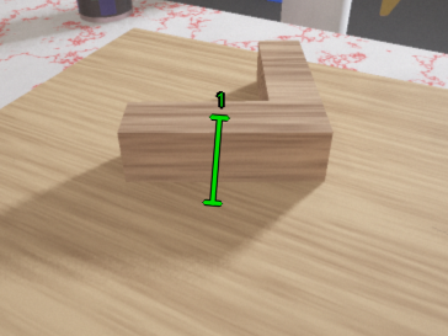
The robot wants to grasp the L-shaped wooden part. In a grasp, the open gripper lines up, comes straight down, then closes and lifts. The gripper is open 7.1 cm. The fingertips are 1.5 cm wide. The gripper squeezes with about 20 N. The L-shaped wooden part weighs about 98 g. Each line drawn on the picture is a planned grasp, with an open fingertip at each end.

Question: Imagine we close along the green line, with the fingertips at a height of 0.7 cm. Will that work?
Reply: Yes.
